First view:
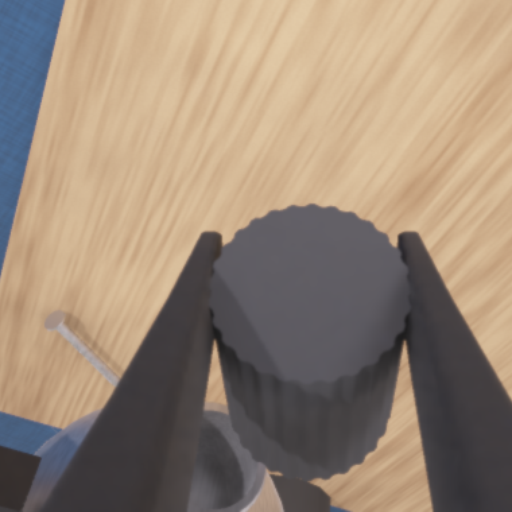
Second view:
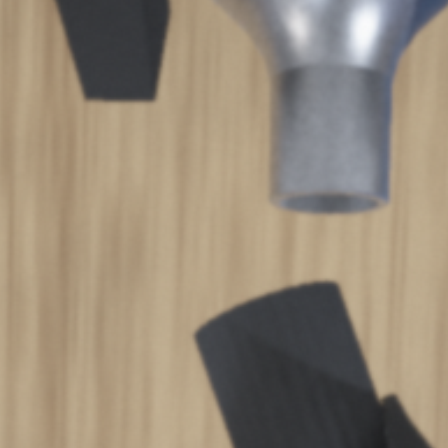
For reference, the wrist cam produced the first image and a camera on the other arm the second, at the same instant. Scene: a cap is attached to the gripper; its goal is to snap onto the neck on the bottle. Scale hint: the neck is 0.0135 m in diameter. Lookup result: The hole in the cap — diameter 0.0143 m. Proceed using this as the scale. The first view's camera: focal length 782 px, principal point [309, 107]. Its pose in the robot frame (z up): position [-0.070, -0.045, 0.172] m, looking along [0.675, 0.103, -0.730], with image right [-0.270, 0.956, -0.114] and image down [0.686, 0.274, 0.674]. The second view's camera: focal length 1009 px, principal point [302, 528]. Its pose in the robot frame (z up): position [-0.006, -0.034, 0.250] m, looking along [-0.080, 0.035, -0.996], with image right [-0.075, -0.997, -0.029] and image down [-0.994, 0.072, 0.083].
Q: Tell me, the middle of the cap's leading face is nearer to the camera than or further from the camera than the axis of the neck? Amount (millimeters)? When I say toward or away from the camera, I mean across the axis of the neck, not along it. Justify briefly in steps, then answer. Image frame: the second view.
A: The second view: leading end at [266, 311], neck at [328, 204]
The first view: leading end at [309, 395], neck at [211, 457]
Let g be the gap along the axis, d the offset away from the second view's camera, and s the offset to the right in the second view
s ≈ -7.0 mm
In the second view it looks 12.0 mm out along the axis: 0.98 g + 0.19 d + 0.01 s = 12.0
In the first view it looks 11.1 mm out along the axis: 0.44 g + 0.83 d - 0.33 s = 11.1
Solving: g = 11.4 mm, d = 4.5 mm
Final answer: Further, 4.5 mm

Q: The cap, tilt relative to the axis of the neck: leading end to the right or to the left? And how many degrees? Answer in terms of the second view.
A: Left, 20 deg

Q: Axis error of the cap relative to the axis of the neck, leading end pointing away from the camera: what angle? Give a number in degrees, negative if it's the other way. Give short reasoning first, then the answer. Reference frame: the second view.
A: If it were straight, the cap would be seen about 85° from end-on
It's seen about 78° from end-on
Its tail end leans 85 - 78 = 7° nearer to the camera, so its leading end points further from the camera
Final answer: 7

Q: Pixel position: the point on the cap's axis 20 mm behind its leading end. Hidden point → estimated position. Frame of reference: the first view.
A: [309, 302]

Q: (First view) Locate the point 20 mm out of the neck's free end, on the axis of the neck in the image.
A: [269, 376]

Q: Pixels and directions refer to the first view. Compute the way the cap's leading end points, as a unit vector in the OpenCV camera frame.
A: [0.00, 0.69, 0.72]

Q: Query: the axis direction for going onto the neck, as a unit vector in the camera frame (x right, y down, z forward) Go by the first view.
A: [-0.36, 0.68, 0.64]

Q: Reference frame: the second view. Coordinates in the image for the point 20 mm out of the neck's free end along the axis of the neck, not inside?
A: [325, 386]

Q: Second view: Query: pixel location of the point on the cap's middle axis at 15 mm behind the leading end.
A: [309, 433]

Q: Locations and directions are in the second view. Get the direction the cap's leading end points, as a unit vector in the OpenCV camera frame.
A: [-0.33, -0.94, 0.00]

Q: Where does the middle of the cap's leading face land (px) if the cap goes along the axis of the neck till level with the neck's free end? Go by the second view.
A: [267, 211]

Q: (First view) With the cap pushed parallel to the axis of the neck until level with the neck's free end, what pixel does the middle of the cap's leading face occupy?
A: [275, 438]
